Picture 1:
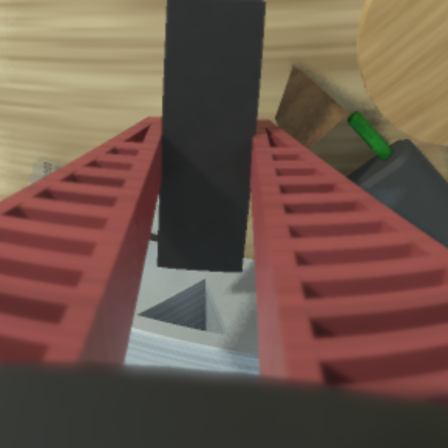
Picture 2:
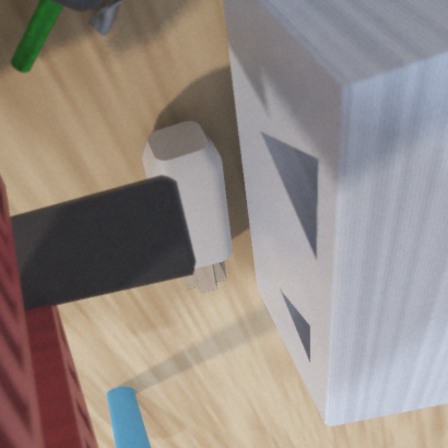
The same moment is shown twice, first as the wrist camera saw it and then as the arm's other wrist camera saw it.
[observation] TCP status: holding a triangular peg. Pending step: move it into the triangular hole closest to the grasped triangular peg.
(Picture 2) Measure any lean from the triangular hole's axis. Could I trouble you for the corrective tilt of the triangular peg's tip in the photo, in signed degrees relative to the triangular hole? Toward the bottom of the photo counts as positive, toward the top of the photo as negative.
-3°

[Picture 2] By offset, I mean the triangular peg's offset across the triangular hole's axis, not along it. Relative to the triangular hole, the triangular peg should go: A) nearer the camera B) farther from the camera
B

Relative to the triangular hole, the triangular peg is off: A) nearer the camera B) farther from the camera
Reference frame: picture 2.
A

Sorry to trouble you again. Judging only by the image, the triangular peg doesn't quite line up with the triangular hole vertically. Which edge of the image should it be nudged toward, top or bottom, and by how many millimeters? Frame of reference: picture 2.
Bottom, 1.9 mm

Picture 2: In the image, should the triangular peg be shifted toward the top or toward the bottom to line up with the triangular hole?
Toward the bottom
